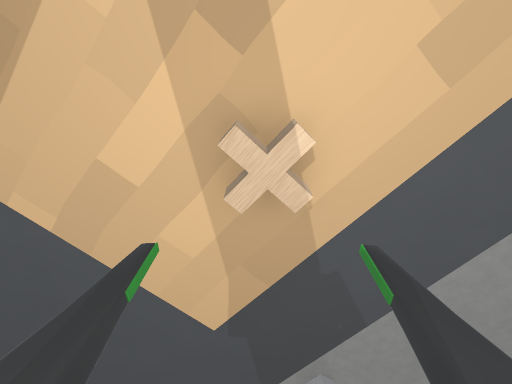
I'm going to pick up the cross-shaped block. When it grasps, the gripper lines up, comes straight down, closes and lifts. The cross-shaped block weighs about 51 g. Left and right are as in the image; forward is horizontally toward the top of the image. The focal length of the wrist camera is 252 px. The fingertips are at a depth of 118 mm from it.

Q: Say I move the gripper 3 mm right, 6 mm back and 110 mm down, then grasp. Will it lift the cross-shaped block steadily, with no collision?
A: Yes.
